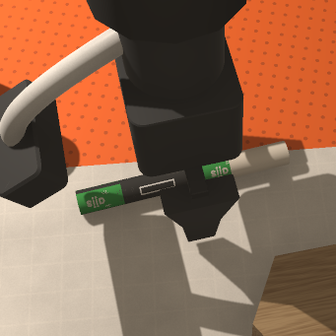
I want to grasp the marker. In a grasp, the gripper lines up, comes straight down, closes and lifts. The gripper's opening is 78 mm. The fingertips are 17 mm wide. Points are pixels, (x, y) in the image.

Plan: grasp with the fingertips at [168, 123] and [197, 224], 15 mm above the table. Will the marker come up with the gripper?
No.
